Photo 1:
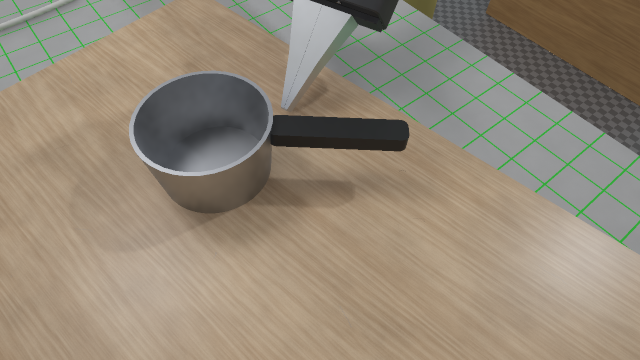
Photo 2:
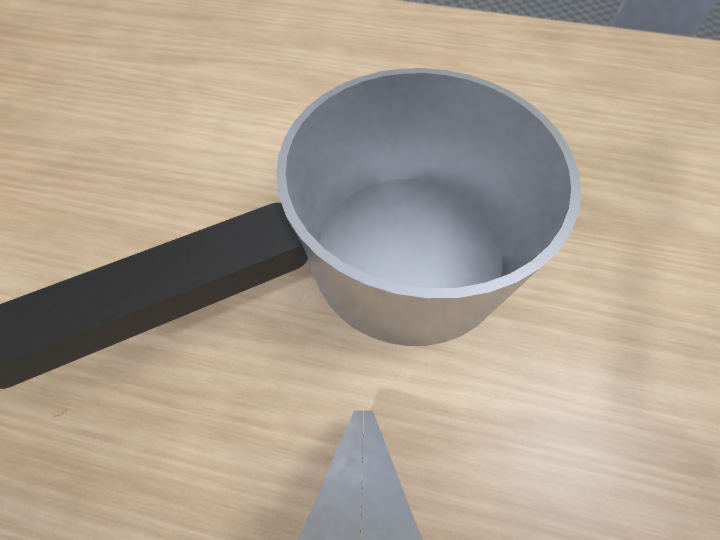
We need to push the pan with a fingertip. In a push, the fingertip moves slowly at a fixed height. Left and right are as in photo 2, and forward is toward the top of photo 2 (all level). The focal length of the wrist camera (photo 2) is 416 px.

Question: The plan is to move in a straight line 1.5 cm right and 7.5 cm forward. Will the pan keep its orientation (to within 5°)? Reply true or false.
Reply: true
